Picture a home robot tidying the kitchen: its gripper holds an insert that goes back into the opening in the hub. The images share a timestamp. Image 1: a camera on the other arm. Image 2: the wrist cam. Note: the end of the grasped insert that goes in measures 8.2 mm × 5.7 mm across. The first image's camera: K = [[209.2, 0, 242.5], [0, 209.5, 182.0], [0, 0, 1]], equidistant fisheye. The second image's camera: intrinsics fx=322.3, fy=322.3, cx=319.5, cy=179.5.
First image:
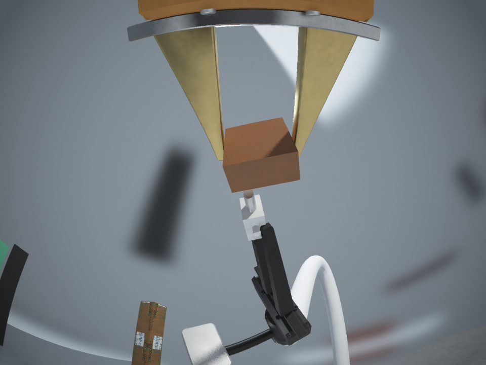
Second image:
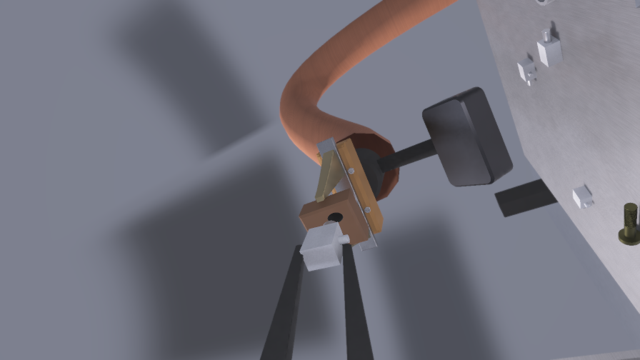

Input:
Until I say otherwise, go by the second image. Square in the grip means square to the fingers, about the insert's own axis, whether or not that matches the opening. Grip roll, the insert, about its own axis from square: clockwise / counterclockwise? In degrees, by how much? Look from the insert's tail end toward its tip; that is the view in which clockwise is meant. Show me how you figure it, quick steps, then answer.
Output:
Across its tip, its midline runs from (323, 226) to (336, 223)
Square in the fingers, that would run from (323, 224) to (337, 225)
So it's rolled about 18° counterclockwise
Answer: Counterclockwise, 18°
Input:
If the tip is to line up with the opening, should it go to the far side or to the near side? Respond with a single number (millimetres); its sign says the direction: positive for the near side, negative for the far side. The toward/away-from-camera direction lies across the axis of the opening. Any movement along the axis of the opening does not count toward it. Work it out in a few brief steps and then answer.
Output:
The second image: tip at (330, 224), opening at (335, 217)
The first image: tip at (248, 193), opening at (249, 174)
Let g be the gap along the axis, d the offset away from the second image's camera, and s the offset to the right in the second image
s ≈ -1.8 mm
In the second image it looks 4.4 mm out along the axis: 0.53 g + 0.85 d + 0.01 s = 4.4
In the first image it looks 8.9 mm out along the axis: 0.78 g - 0.32 d + 0.54 s = 8.9
Solving: g = 11.8 mm, d = -2.1 mm
Answer: -2.1
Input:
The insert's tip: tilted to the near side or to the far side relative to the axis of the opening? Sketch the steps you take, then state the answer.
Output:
Tip at (330, 224)
30 mm back along its center line: (320, 257)
If it were straight, that would be at (321, 259)
The difference has a component of 2.0 px to the near side
At about 1.7 px/mm, that's 2.0 / 1.7 = 1.2 mm
Its tail end leans asin(1.2 / 30) = 2° that way, so its tip points to the far side
Answer: Far side
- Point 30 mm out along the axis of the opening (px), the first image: (259, 214)
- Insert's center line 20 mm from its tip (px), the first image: (253, 217)
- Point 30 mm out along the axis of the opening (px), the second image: (327, 248)
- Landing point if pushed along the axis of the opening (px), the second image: (333, 214)
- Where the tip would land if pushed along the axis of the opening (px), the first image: (243, 175)
